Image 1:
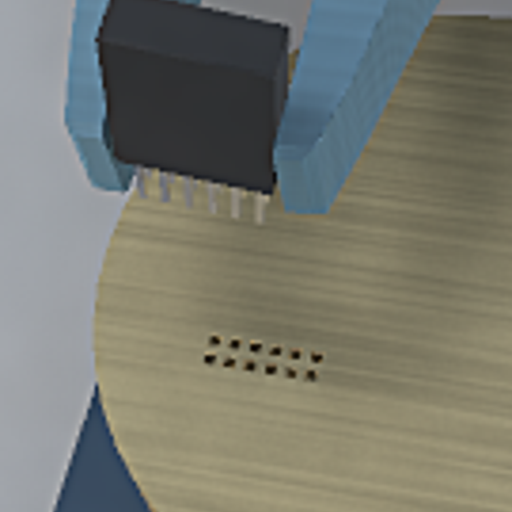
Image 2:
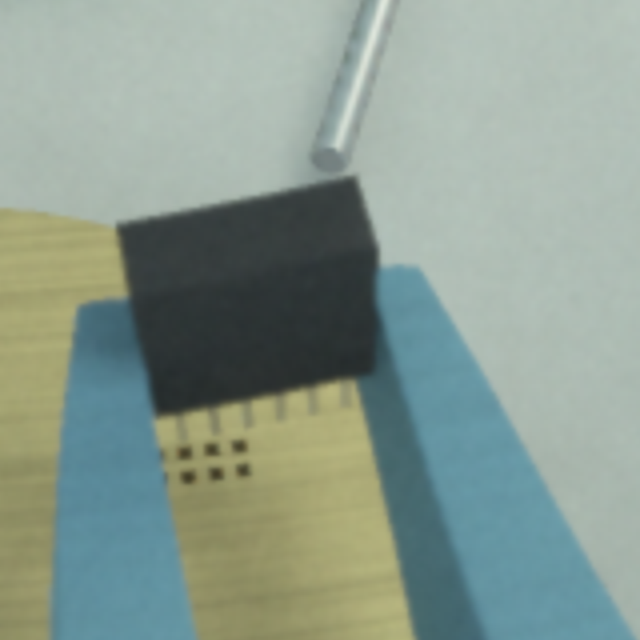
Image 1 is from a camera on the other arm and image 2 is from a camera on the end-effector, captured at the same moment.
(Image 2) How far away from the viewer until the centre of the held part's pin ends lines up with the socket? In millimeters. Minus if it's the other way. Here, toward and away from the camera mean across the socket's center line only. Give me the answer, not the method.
4.0

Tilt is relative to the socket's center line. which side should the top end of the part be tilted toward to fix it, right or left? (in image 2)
right

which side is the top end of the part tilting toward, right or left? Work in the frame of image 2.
left

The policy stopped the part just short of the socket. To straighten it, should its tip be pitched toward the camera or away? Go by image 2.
Its tip should be pitched toward the camera.

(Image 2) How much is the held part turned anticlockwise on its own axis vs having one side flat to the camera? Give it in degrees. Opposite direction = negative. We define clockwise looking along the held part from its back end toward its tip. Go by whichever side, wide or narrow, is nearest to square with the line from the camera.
7

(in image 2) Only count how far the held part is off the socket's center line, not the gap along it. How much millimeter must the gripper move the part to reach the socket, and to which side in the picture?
6.2 mm to the left

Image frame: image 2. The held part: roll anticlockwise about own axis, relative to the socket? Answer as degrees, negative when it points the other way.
1
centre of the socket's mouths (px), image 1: (262, 357)
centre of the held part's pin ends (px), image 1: (204, 197)
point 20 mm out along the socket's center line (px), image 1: (235, 263)
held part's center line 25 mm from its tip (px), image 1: (193, 37)
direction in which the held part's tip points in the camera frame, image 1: [-0.10, 0.36, 0.93]
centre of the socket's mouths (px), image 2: (173, 466)
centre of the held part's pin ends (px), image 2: (261, 407)
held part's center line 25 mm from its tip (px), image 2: (246, 242)
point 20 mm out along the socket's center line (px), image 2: (190, 364)
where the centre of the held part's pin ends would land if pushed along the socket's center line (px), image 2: (232, 516)
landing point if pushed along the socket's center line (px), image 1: (238, 310)

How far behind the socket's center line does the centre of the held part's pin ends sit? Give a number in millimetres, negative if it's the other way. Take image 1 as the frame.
7.3

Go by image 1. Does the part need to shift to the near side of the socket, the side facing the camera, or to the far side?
near

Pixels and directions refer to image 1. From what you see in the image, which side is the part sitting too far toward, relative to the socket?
The left
